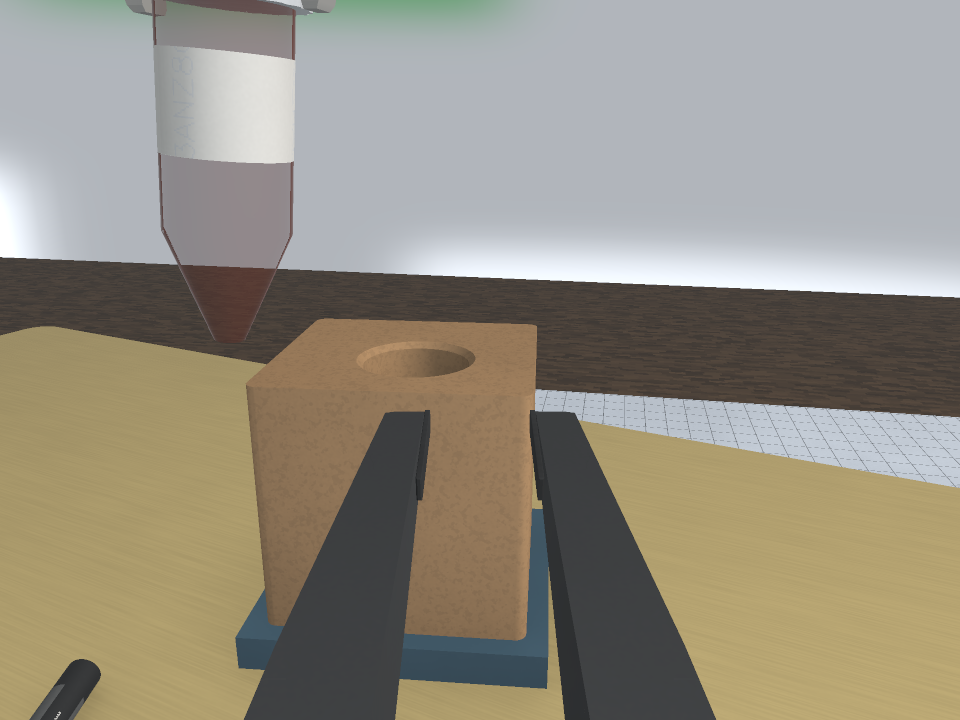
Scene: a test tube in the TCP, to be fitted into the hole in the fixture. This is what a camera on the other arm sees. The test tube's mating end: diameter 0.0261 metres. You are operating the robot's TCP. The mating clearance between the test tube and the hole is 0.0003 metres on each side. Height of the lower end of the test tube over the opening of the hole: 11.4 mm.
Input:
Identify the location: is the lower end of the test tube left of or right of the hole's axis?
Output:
left
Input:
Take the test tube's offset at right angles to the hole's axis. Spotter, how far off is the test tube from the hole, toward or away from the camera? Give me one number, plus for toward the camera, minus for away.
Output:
+14.2 mm
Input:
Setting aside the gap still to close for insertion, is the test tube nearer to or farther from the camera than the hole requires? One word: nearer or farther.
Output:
nearer
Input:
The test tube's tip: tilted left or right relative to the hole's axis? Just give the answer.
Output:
left
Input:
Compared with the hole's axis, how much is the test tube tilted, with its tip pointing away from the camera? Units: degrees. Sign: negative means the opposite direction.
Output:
1
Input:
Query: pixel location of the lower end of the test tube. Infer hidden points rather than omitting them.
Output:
[229, 338]
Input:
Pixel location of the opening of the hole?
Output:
[416, 358]
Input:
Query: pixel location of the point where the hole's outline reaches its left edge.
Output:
[362, 361]
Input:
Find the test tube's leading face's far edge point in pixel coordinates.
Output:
[231, 334]
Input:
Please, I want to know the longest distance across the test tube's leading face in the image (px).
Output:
31
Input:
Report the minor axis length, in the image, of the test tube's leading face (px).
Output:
9
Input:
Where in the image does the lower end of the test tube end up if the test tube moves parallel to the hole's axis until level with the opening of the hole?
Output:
[234, 387]
